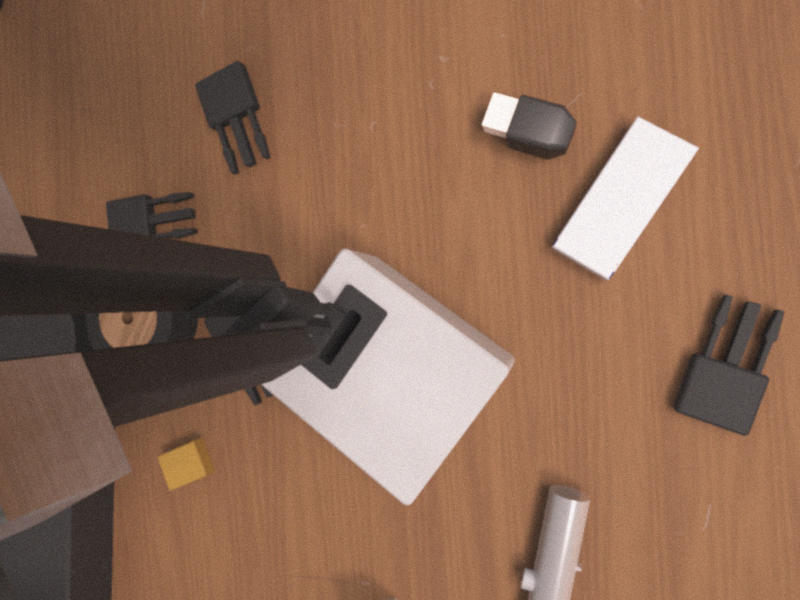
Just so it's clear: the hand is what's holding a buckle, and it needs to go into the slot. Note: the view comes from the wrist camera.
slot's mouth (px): (340, 337)
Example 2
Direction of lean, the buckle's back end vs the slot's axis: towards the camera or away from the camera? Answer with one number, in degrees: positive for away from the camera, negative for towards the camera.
3.8
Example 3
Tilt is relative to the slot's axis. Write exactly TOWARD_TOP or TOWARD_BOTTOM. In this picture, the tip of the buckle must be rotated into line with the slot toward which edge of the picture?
TOWARD_TOP
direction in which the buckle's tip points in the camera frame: [0.34, 0.09, 0.94]
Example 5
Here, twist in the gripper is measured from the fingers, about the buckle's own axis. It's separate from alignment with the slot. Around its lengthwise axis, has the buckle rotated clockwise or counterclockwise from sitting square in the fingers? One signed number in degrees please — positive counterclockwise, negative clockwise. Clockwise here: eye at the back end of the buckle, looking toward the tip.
12.4
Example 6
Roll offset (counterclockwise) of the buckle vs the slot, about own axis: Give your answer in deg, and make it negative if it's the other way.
-13.3
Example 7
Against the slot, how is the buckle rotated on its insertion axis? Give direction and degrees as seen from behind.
Clockwise 13.3°
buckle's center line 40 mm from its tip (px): (263, 321)
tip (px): (325, 327)
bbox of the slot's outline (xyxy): [317, 307, 363, 366]
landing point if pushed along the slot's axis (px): (326, 327)
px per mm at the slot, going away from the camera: 2.5
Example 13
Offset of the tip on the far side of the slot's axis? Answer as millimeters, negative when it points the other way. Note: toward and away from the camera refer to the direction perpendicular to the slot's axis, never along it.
5
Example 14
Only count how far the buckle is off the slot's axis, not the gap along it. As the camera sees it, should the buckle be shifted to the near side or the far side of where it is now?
the near side
